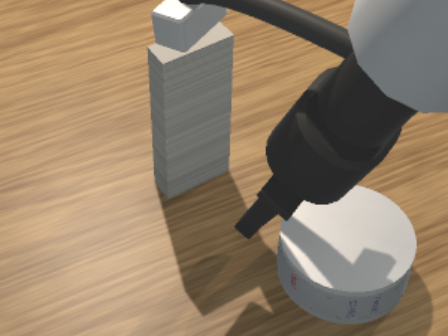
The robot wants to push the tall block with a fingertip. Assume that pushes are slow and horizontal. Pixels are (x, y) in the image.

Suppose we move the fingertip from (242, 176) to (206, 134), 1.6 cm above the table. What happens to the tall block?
It slides, and turns counterclockwise by about 55° (seen from above).
